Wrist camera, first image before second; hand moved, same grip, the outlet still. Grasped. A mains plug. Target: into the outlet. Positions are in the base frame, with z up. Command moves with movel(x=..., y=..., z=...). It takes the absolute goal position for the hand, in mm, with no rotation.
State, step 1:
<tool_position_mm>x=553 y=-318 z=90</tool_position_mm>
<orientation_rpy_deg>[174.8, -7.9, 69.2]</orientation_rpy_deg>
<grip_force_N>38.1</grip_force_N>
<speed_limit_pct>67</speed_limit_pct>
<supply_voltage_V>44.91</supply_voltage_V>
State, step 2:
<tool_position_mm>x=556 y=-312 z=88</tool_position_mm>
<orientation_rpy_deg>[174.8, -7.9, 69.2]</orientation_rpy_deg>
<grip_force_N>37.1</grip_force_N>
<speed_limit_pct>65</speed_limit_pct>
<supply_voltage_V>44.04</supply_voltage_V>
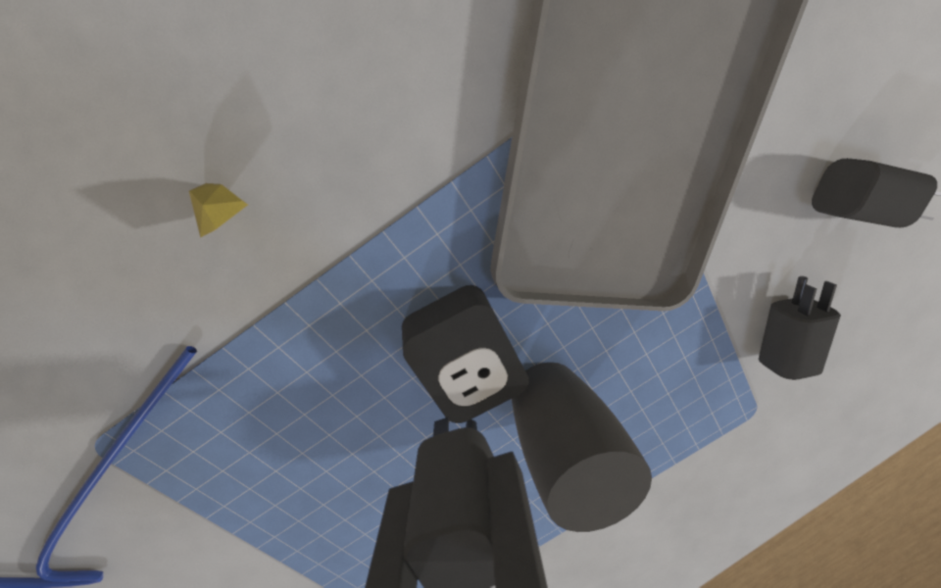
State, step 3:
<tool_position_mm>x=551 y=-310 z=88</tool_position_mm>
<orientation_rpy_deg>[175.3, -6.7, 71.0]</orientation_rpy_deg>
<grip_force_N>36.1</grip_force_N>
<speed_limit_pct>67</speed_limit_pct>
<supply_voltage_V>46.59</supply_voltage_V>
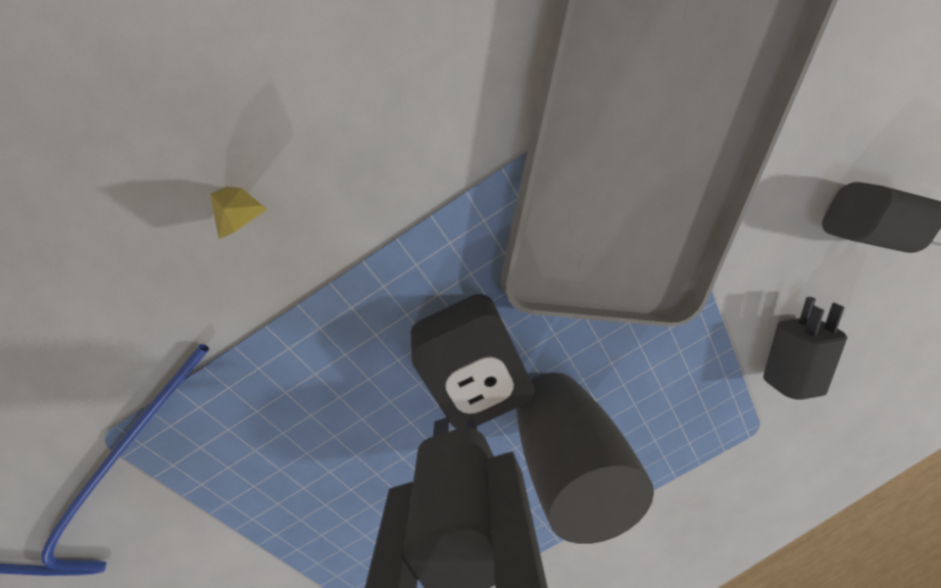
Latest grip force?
36.1 N

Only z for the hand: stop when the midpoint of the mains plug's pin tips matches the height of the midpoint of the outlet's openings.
movel(x=551, y=-310, z=55)
